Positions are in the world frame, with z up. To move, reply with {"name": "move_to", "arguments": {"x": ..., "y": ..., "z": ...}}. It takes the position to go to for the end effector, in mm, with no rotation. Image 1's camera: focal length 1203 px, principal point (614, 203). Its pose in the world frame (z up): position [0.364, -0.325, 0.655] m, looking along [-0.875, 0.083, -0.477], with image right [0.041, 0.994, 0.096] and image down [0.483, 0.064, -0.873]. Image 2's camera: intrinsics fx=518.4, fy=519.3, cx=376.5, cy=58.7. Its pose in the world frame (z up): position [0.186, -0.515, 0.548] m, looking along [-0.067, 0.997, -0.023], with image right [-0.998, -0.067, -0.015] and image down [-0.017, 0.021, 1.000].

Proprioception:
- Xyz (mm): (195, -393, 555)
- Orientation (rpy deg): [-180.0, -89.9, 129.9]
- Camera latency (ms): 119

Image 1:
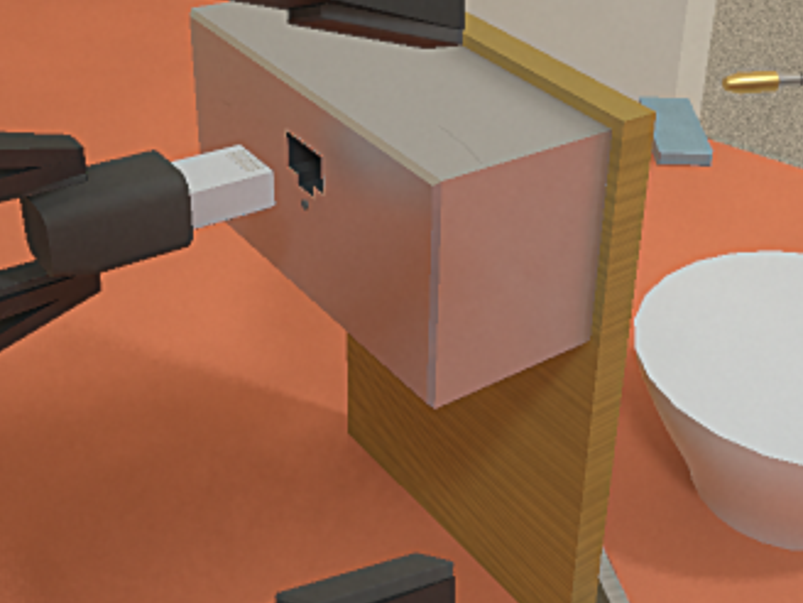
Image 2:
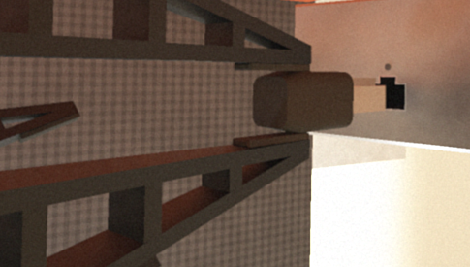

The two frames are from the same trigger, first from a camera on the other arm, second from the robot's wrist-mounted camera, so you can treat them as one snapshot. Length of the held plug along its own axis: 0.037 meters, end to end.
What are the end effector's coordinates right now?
(195, -393, 555)
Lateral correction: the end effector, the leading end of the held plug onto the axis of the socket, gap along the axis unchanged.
{"name": "move_to", "arguments": {"x": 195, "y": -393, "z": 555}}
